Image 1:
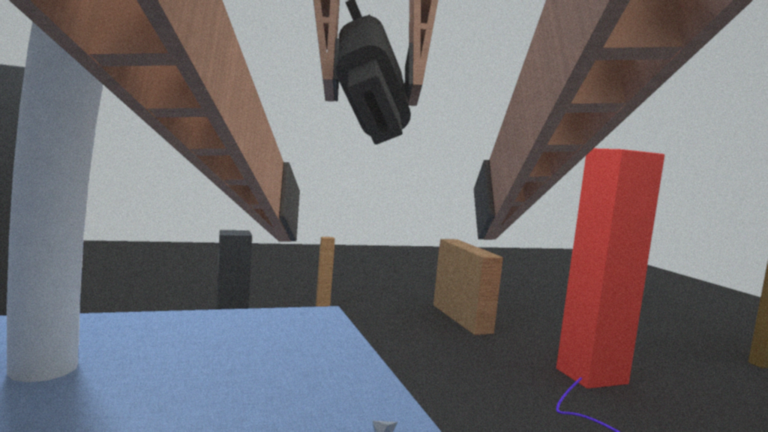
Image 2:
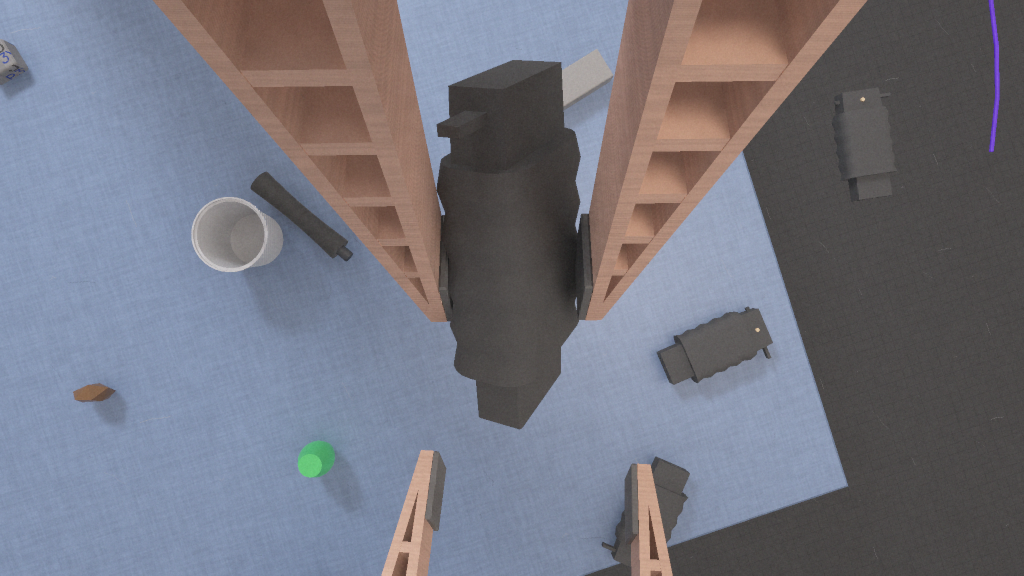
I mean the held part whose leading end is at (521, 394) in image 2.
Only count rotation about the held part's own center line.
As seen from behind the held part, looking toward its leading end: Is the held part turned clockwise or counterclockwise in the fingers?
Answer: clockwise
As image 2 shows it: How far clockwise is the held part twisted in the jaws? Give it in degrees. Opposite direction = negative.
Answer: 26
